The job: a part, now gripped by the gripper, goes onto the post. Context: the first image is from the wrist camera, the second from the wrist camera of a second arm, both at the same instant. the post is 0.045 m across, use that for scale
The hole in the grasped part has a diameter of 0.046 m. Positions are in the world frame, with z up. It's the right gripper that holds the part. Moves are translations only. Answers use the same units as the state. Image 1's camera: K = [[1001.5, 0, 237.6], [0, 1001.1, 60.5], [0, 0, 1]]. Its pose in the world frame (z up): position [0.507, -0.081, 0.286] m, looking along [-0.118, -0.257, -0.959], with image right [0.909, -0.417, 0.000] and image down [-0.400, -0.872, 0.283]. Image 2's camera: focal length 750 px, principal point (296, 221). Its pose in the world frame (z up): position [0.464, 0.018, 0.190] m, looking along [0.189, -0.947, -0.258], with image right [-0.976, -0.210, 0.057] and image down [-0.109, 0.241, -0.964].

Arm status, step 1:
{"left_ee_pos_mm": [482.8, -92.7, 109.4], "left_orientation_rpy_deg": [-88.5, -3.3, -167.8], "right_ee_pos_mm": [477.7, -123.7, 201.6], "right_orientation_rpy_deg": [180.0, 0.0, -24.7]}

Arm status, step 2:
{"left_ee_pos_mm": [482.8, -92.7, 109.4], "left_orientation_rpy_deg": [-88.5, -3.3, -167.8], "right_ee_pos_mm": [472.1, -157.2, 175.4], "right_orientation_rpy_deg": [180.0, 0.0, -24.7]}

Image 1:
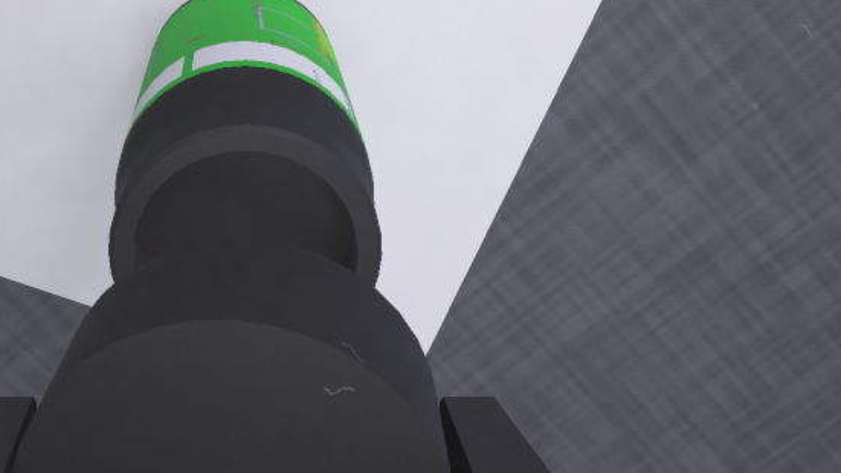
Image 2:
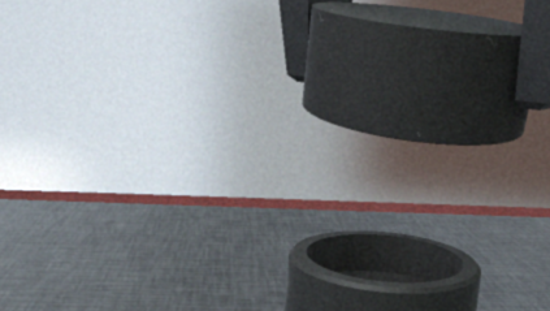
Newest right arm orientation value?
[180.0, 0.0, -24.7]
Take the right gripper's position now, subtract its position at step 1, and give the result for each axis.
[-5.6, -33.5, -26.2]
